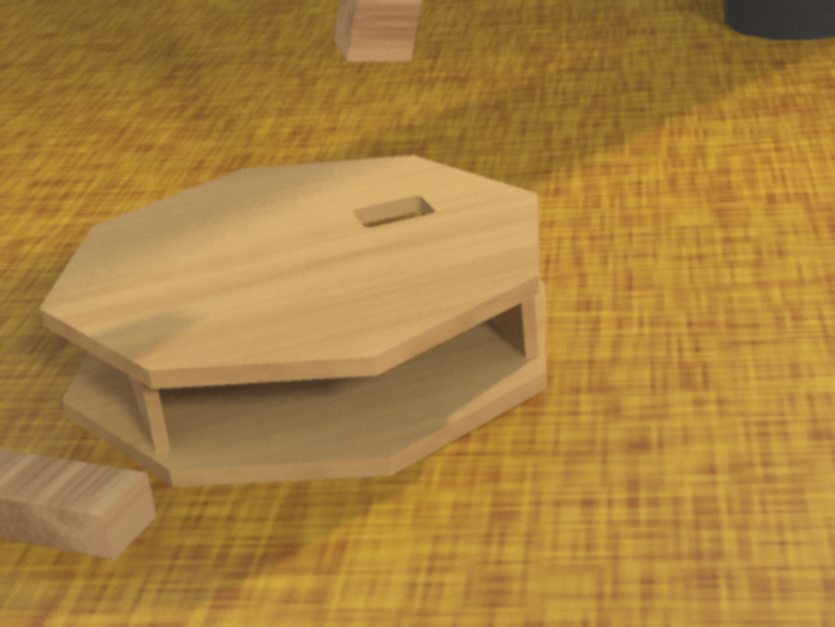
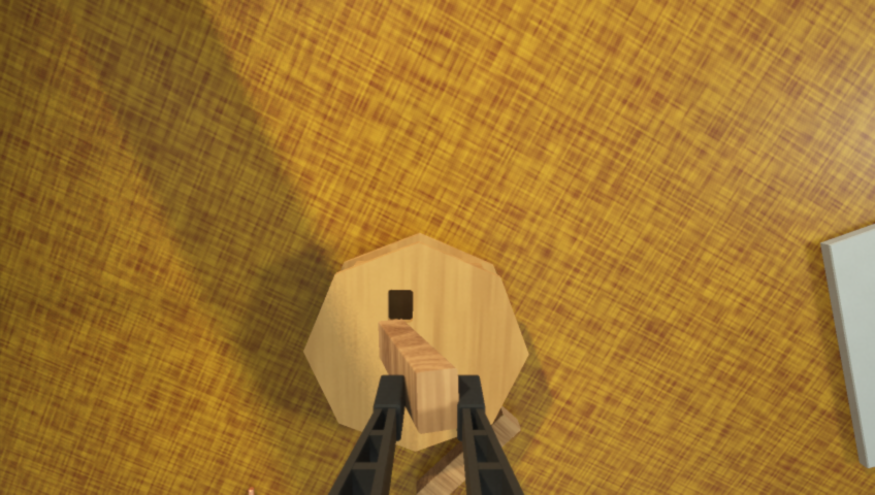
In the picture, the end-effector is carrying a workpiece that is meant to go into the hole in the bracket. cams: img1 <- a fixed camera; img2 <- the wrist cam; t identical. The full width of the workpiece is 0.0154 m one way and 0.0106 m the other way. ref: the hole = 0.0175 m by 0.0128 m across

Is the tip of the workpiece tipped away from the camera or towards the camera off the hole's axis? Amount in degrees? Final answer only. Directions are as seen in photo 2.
14° away
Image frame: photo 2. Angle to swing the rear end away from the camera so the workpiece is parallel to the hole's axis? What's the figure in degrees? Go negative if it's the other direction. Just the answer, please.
+14
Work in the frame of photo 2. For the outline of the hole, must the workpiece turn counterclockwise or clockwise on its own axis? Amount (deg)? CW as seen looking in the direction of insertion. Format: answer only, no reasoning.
1° clockwise
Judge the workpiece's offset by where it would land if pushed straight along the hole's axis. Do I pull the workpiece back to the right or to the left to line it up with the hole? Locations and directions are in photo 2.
right
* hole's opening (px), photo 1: (393, 211)
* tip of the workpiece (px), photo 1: (372, 50)
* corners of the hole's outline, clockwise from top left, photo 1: (350, 210), (420, 194), (437, 212), (365, 228)
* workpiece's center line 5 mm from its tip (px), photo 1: (375, 29)
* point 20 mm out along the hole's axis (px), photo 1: (383, 130)
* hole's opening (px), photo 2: (400, 306)
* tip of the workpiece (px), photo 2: (391, 338)
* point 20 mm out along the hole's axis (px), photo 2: (397, 321)
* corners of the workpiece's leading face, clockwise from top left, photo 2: (378, 321), (403, 319), (404, 355), (379, 358)
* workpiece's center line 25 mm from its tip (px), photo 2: (402, 353)
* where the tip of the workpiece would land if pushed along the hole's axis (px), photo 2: (397, 306)
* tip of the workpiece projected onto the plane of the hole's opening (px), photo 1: (391, 209)
